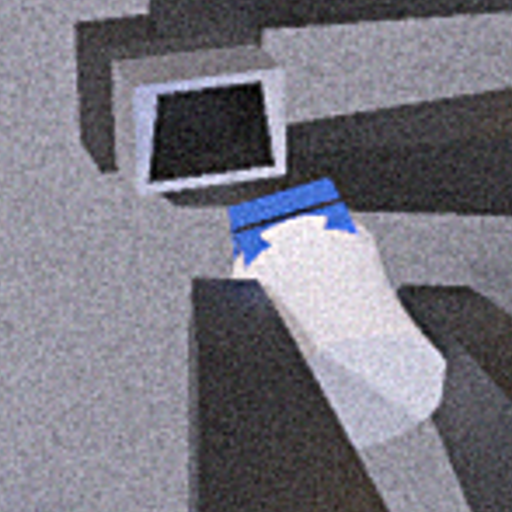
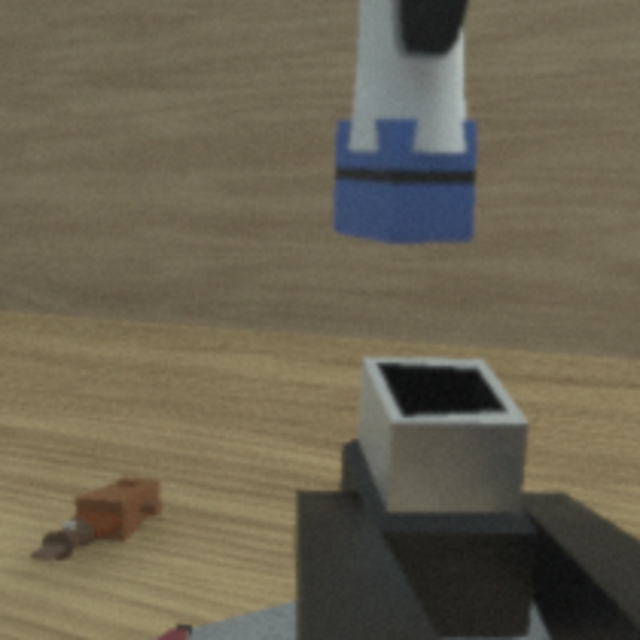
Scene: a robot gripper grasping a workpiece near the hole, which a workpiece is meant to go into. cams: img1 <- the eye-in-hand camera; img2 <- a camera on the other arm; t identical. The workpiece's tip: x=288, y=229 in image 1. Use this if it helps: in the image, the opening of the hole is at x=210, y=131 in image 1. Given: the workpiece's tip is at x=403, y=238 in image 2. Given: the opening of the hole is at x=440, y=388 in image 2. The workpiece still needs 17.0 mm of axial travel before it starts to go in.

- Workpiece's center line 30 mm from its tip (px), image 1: x=353, y=372
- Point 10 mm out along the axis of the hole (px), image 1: x=240, y=162
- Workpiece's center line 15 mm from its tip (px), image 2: x=408, y=86
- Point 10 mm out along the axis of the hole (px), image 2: x=447, y=297
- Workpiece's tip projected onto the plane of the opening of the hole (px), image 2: x=393, y=398
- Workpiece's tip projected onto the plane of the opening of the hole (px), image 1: x=234, y=171
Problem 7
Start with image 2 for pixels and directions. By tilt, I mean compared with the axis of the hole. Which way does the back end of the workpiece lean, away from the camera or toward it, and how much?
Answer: Away from the camera, 10 degrees.
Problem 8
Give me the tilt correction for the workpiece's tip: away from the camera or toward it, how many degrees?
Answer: Away from the camera, 10°
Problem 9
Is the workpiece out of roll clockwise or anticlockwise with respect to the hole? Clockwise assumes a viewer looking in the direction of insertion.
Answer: Anticlockwise
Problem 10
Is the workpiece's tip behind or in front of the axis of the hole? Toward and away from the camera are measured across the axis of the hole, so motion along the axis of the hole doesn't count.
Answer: In front
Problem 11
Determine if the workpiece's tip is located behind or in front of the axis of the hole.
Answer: In front
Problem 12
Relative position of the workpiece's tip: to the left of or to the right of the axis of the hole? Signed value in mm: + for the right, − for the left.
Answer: -5
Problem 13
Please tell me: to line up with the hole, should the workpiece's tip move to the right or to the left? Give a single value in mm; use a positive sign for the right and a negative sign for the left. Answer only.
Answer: +5
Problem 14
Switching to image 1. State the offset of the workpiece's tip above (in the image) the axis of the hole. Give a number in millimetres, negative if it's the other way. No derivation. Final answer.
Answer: -5
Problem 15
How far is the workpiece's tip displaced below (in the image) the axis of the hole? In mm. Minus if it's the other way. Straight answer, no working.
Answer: +5
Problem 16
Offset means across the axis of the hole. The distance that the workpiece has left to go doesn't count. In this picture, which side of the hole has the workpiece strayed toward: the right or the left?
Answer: It has strayed toward the right.
